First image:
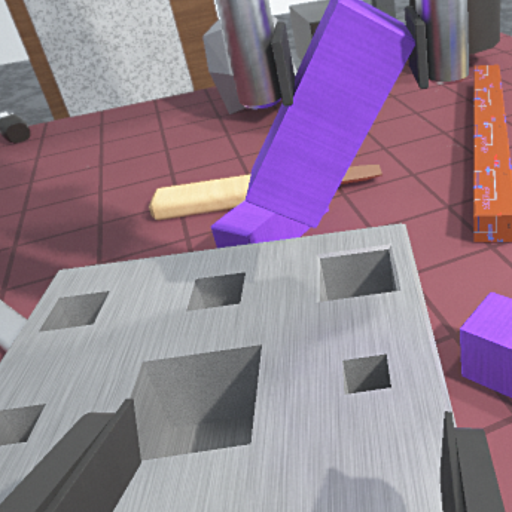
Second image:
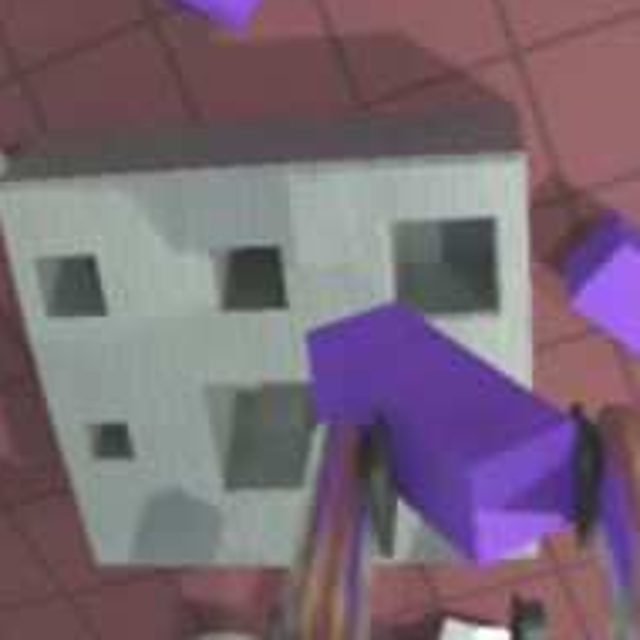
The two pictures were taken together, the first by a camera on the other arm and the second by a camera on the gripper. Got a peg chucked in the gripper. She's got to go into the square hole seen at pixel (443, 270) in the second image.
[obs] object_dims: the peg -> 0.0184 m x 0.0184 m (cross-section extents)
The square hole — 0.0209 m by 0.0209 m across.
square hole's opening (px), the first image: [356, 271]
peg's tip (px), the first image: [282, 198]
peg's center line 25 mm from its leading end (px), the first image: [324, 114]
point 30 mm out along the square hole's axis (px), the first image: [341, 178]
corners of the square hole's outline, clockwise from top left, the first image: [319, 255], [388, 246], [396, 288], [319, 299]
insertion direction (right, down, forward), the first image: [0.09, 0.85, 0.52]
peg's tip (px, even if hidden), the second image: [354, 360]
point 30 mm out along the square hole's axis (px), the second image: [440, 346]
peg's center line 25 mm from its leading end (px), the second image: [429, 419]
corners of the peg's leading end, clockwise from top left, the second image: [305, 332], [391, 302], [400, 385], [318, 417]
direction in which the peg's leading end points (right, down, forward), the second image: [-0.59, -0.30, 0.75]
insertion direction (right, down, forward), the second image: [-0.04, -0.42, 0.91]
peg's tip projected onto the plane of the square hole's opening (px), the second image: [366, 287]
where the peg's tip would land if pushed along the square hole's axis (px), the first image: [301, 285]

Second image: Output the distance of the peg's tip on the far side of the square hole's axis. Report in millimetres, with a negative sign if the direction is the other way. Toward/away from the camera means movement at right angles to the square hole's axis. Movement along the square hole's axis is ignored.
5.6

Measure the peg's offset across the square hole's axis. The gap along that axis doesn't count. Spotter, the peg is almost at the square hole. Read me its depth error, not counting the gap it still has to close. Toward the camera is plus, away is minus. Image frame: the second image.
-5.6 mm

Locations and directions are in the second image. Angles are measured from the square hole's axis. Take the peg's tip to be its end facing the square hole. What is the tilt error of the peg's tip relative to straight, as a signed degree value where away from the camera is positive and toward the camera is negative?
+8.1°

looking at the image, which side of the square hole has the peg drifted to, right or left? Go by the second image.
left

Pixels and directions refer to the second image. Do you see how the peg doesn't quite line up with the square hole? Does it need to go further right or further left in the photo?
It needs to go further right.

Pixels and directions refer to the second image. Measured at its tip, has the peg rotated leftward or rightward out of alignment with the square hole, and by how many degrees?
Leftward, 33.0°

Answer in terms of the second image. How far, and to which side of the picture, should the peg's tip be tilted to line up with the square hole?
33.0° to the right
